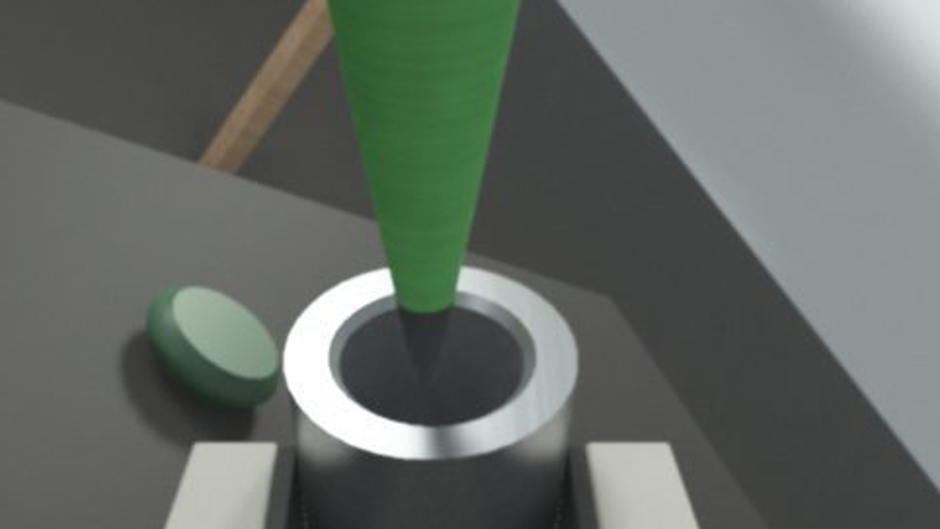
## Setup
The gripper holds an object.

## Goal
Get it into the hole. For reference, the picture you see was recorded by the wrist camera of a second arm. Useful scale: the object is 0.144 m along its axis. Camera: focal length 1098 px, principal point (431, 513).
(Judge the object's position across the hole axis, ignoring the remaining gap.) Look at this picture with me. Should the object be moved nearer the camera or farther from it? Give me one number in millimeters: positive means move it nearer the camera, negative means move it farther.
-4.6 mm
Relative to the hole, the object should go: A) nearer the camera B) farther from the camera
B
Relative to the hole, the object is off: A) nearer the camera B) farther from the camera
A
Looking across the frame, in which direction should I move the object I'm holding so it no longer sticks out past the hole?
To the right.
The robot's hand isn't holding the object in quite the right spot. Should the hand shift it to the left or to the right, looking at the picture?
It should shift it to the right.
